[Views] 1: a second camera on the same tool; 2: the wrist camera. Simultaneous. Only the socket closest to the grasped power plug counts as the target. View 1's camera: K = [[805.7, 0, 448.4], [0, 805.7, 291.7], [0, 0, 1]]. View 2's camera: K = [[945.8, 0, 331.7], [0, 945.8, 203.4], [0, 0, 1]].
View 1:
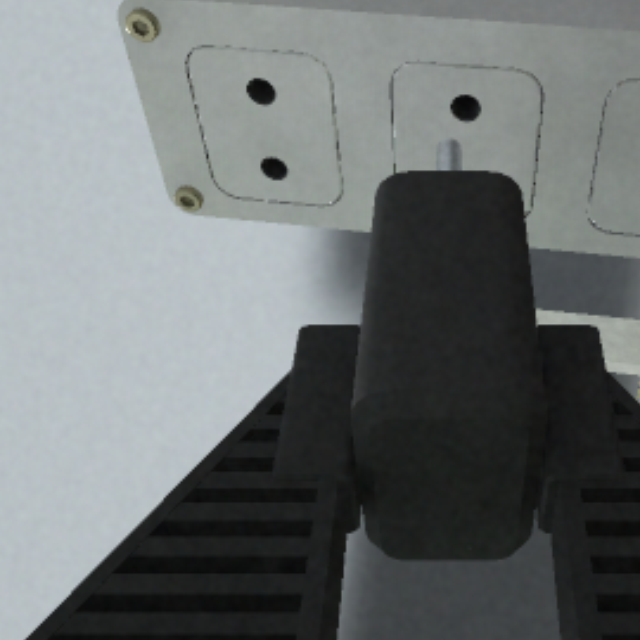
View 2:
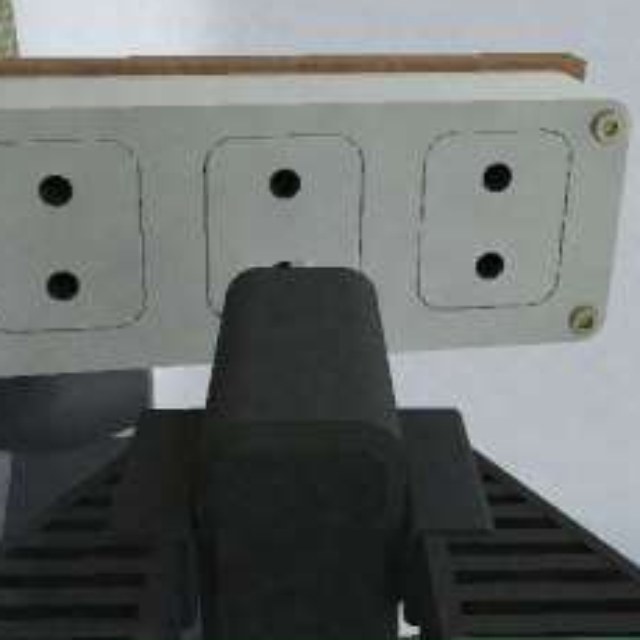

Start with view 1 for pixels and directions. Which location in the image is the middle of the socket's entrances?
x=464, y=148

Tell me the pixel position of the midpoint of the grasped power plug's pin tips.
x=448, y=192

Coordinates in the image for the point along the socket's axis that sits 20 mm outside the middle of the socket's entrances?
x=451, y=206

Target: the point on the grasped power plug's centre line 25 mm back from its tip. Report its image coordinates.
x=448, y=287

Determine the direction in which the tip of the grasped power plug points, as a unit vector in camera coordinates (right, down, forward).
[0.00, -0.69, 0.73]

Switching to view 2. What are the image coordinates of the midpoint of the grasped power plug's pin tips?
x=301, y=320

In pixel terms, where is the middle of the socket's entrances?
x=284, y=230

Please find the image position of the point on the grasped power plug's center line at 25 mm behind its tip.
x=301, y=395

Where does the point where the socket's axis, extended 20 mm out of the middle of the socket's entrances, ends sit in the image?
x=298, y=271

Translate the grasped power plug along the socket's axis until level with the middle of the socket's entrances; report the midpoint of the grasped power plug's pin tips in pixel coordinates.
x=284, y=264

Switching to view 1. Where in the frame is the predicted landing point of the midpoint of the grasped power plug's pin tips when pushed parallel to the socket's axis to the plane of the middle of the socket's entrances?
x=465, y=119

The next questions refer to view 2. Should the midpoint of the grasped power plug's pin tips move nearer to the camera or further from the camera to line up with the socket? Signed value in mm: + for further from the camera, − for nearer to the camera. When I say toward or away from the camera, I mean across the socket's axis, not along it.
-6.7

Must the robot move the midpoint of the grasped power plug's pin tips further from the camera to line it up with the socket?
no

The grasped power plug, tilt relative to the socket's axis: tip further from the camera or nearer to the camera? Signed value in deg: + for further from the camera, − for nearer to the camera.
2

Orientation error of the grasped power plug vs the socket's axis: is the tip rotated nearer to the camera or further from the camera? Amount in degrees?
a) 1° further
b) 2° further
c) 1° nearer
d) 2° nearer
b

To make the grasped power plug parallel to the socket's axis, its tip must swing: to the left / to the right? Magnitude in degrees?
left, 8°

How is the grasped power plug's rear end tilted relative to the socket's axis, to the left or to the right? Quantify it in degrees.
left, 8°
